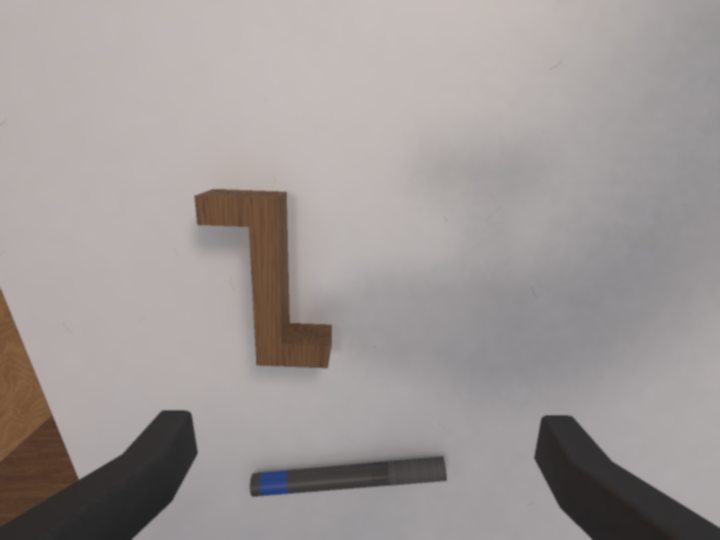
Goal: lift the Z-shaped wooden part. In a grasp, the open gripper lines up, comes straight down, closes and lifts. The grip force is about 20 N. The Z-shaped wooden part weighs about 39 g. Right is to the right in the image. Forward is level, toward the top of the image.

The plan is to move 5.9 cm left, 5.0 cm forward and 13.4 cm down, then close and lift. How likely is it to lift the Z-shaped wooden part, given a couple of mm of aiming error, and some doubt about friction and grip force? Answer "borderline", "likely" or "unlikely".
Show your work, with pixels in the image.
Open fingertips: [176, 194] and [351, 195]
Their height above the table: 0.6 cm
Way in: clear.
The fingers overlap it by 2.2 cm from their tips.
Width at the pads: 4.3 cm
Once gripped, the pads press on it head-on.
Weight: about 39 g
Center of mass: [271, 279], 4.9 cm horizontally from the middle of where it's gripped
The pads can hold that.
Answer: likely

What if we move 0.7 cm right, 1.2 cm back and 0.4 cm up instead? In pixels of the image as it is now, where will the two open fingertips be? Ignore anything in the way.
[219, 475] and [562, 481]

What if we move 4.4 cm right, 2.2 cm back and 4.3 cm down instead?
[351, 404] and [596, 408]

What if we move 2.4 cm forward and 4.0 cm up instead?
[87, 483] and [647, 492]

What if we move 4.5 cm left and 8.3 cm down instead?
[173, 313] and [377, 314]

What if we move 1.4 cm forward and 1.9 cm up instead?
[154, 442] and [578, 448]

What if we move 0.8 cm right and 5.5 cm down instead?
[266, 341] and [503, 344]
